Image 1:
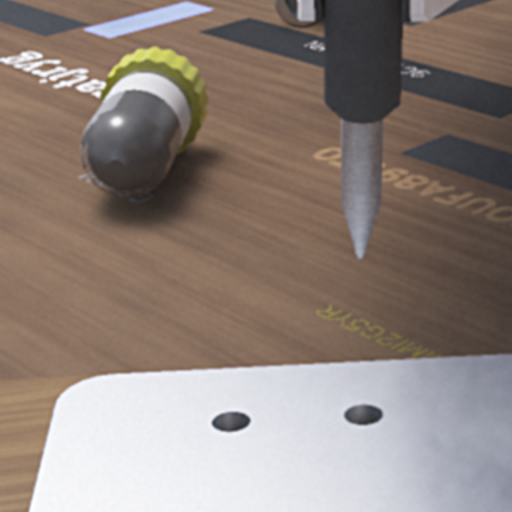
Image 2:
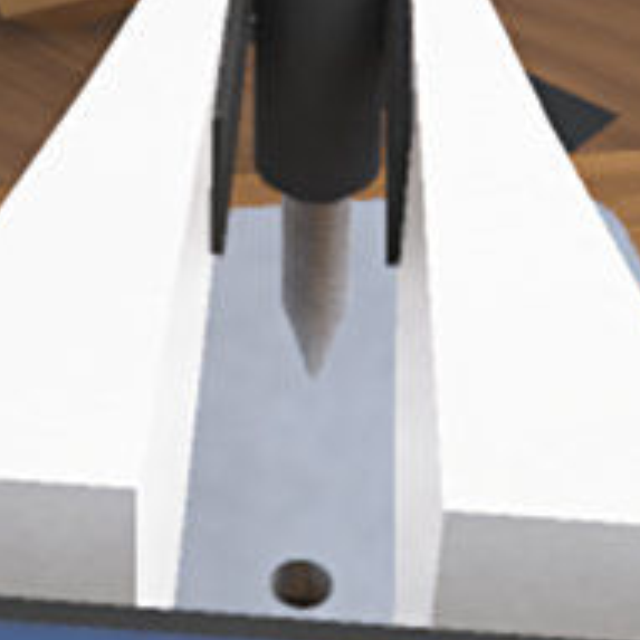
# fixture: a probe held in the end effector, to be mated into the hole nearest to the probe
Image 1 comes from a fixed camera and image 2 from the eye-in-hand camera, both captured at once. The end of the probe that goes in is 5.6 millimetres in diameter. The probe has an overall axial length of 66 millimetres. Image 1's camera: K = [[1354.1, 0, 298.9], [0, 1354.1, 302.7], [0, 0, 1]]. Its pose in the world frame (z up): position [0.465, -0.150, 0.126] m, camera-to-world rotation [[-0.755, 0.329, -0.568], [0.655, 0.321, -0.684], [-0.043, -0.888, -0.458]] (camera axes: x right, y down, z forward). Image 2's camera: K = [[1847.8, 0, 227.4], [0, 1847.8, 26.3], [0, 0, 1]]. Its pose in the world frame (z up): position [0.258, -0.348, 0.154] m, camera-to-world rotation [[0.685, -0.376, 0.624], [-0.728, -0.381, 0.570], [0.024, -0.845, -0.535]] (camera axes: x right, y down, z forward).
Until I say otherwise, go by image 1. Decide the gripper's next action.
Swing the probe's back end 2° left, pivoting on its tip. Then push it straight in.

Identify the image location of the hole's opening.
[363, 414]

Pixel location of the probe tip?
[360, 257]

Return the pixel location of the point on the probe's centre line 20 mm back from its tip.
[362, 121]

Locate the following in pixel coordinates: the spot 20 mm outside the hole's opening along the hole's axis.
[360, 294]

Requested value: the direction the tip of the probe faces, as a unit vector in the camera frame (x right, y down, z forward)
[0.01, 0.89, 0.46]

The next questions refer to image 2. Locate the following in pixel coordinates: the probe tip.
[314, 376]

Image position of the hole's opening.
[301, 584]

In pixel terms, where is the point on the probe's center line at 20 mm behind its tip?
[317, 189]

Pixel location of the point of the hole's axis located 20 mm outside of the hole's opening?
[311, 426]

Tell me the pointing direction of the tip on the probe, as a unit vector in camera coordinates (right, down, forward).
[0.01, 0.85, 0.53]

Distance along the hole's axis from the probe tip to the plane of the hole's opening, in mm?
25.8 mm

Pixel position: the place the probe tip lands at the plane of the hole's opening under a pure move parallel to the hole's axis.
[300, 583]

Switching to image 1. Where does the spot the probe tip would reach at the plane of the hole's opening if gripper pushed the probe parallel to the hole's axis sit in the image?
[364, 414]
